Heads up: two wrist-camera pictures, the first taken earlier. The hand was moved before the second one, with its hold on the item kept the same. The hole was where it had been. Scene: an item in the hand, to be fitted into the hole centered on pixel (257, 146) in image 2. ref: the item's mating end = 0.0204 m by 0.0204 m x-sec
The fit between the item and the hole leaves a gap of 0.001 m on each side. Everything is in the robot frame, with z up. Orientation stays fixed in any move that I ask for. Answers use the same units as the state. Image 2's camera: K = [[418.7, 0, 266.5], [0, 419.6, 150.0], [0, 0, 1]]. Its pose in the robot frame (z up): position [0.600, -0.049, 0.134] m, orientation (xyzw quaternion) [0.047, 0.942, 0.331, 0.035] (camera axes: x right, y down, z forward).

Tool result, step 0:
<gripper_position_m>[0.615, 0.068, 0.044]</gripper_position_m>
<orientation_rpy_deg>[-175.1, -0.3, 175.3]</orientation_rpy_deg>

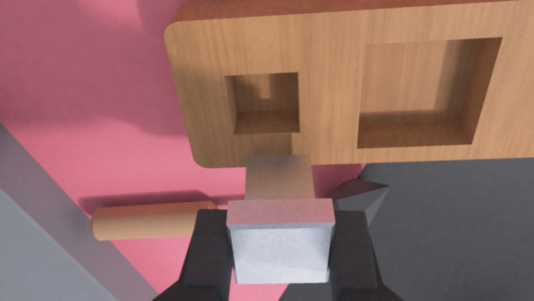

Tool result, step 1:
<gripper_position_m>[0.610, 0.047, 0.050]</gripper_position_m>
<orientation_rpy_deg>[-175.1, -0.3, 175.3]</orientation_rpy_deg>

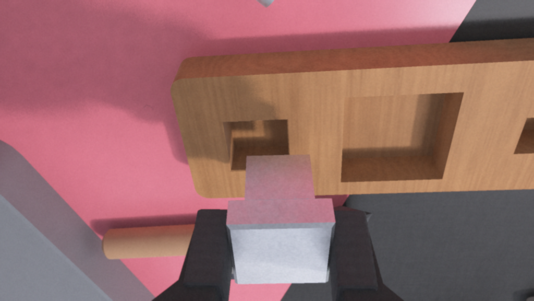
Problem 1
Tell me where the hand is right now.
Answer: [0.610, 0.047, 0.050]

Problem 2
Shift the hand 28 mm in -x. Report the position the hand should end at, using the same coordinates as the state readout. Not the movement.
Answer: [0.582, 0.047, 0.050]

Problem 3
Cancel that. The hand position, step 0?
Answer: [0.615, 0.068, 0.044]
